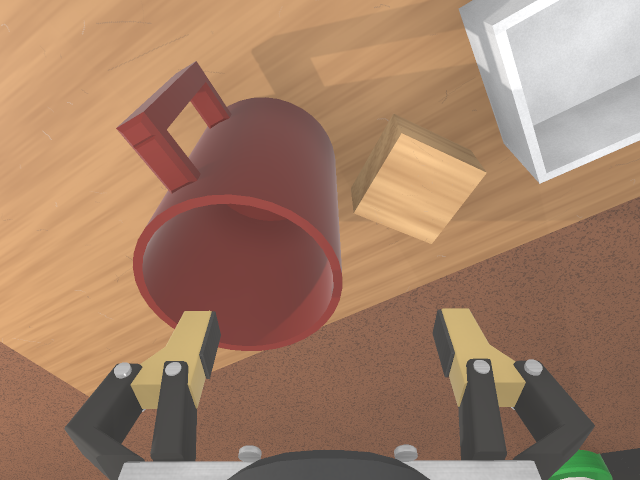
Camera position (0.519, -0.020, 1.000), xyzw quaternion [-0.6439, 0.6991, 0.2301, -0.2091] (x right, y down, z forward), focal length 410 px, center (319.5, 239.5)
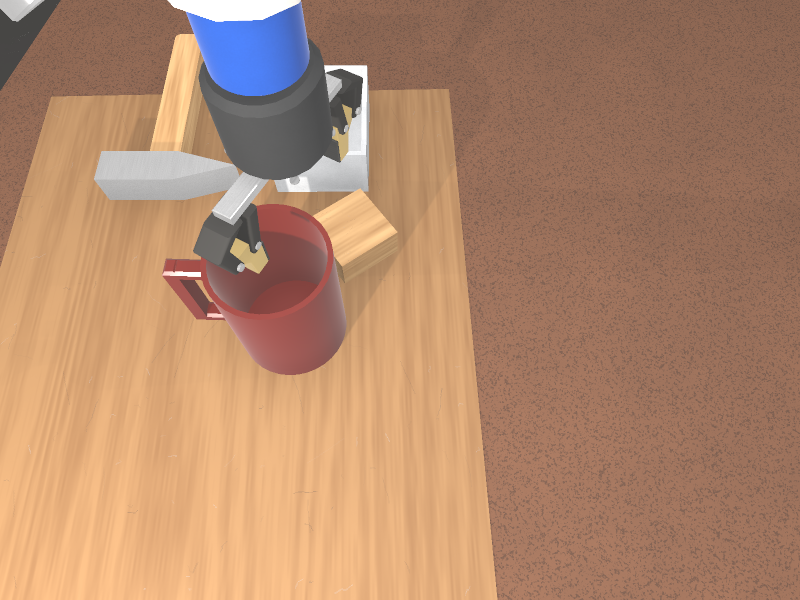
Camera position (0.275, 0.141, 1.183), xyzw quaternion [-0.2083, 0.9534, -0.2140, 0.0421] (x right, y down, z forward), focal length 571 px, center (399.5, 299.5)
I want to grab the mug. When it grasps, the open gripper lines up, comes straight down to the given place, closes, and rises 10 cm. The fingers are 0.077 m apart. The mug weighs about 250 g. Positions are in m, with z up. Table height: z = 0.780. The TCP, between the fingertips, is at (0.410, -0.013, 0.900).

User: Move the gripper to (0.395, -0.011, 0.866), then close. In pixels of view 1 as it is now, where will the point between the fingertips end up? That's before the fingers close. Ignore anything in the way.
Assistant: (323, 287)

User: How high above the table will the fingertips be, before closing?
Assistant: 0.086 m

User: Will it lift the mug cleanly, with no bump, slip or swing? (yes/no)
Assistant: yes
